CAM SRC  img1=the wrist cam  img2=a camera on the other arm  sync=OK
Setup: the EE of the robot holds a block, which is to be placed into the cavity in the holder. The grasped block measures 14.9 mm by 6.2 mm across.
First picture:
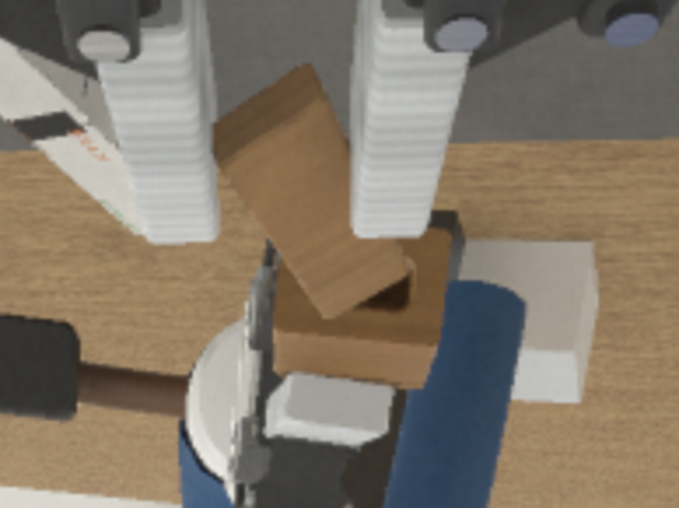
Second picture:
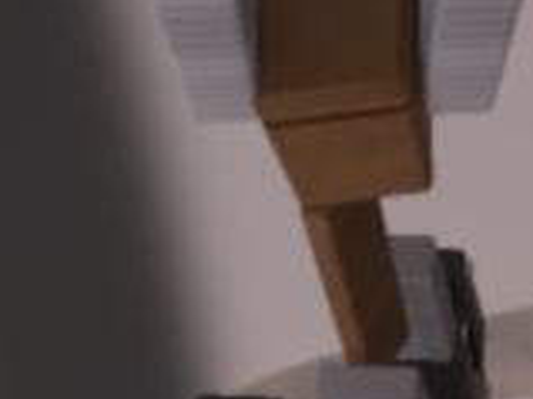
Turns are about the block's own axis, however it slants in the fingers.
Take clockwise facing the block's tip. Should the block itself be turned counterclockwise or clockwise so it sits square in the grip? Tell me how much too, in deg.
Counterclockwise, 21°
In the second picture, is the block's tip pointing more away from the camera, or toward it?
Toward
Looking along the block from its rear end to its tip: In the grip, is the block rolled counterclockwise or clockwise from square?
Counterclockwise
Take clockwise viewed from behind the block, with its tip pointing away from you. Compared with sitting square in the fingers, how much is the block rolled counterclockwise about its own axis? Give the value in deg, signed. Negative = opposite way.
21
